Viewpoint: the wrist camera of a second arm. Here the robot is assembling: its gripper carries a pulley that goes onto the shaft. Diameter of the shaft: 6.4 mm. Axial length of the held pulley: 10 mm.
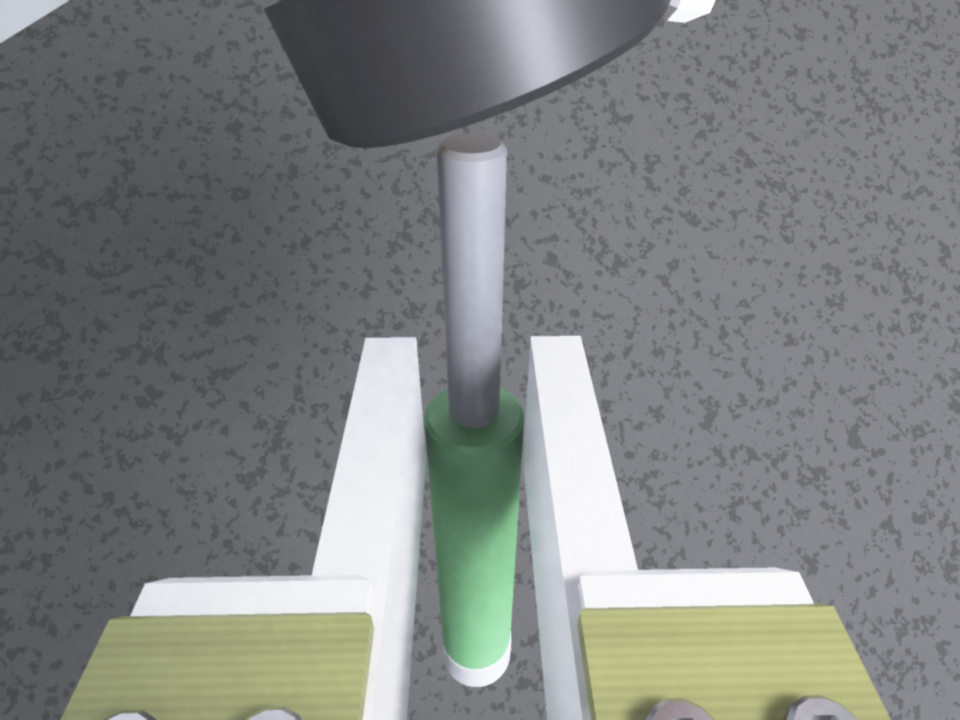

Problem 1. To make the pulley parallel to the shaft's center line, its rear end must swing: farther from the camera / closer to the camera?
closer
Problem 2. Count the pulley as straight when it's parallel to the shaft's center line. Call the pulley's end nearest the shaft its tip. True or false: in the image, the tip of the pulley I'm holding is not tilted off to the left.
True
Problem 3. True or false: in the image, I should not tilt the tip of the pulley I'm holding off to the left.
False
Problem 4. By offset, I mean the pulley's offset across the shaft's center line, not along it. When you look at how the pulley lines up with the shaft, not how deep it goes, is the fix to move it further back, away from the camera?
Yes
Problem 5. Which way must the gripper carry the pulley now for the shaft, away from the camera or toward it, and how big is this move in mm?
Away from the camera, 0.8 mm.
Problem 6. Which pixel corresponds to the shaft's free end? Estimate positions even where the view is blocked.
(471, 142)
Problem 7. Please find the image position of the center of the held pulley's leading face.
(491, 71)
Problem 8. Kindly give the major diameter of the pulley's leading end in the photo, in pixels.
366
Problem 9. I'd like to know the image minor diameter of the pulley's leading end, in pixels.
75
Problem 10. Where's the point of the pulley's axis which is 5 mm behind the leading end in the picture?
(470, 6)
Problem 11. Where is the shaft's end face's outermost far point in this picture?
(472, 133)
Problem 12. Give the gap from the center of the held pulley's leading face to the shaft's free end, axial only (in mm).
6.2
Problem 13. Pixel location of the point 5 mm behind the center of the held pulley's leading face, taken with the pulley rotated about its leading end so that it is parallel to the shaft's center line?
(491, 2)
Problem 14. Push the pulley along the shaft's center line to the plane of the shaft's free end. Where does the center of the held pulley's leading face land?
(490, 146)
